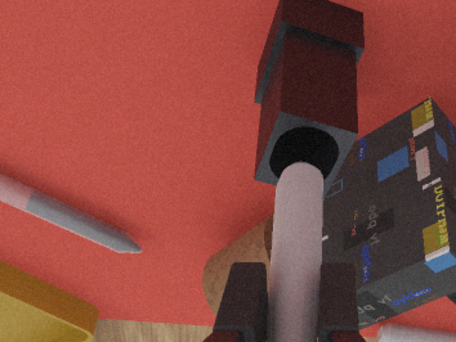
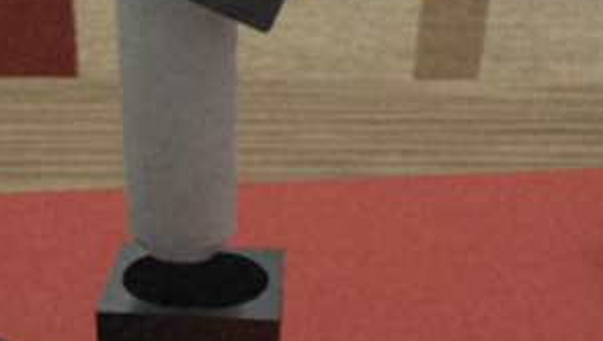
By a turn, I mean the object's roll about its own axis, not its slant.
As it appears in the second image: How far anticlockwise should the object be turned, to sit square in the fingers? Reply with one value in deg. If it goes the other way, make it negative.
20
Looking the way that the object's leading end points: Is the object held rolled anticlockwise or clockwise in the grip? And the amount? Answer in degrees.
Clockwise, 20°
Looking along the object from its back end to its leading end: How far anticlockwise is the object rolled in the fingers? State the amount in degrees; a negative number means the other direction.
-20
